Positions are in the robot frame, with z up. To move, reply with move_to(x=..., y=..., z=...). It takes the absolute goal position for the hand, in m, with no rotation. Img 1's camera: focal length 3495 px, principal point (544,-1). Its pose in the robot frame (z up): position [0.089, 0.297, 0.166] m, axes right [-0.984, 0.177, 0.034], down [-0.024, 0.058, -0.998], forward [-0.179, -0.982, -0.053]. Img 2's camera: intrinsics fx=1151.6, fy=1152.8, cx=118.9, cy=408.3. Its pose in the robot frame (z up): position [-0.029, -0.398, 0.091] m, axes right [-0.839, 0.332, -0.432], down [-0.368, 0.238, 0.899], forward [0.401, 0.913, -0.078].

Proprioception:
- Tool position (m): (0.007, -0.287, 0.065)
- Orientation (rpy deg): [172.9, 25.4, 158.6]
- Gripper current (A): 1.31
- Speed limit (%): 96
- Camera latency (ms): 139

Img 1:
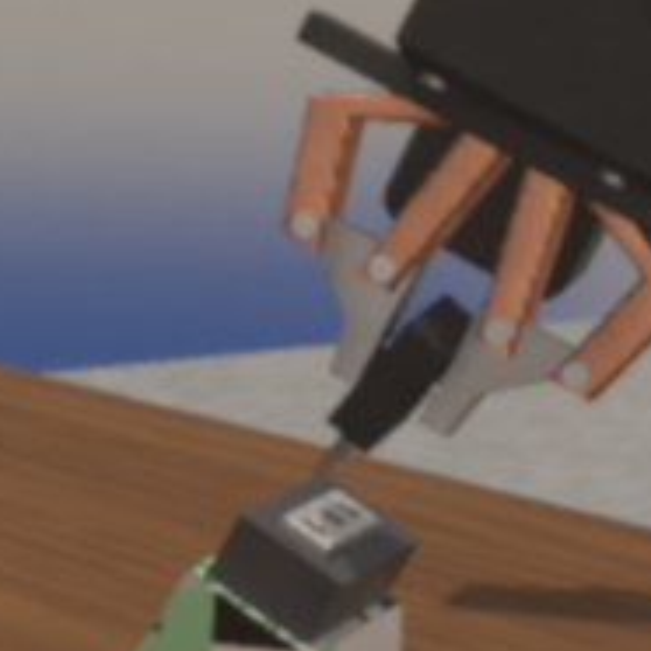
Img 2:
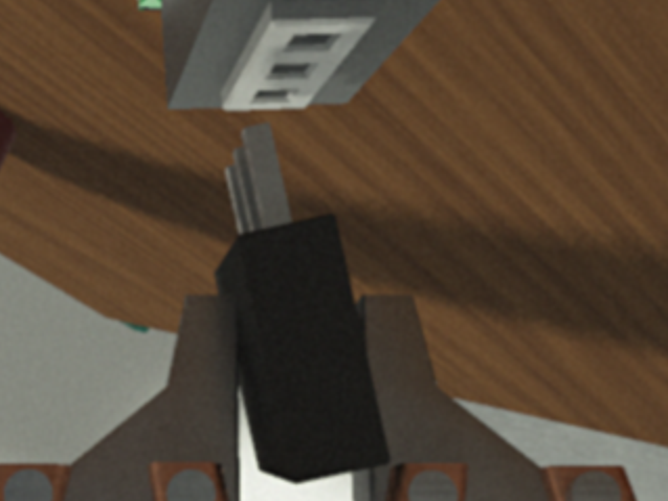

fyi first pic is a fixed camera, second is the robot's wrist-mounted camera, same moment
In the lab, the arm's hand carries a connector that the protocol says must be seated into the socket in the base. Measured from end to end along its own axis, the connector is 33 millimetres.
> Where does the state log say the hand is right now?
(0.007, -0.287, 0.065)
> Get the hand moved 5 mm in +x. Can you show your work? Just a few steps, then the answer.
Now at (0.007, -0.287, 0.065)
Move by (0.005, 0.000, 0.000)
x: 0.007 + 0.005 = 0.012
y: -0.287 + 0.000 = -0.287
z: 0.065 + 0.000 = 0.065
Answer: move_to(x=0.012, y=-0.287, z=0.065)
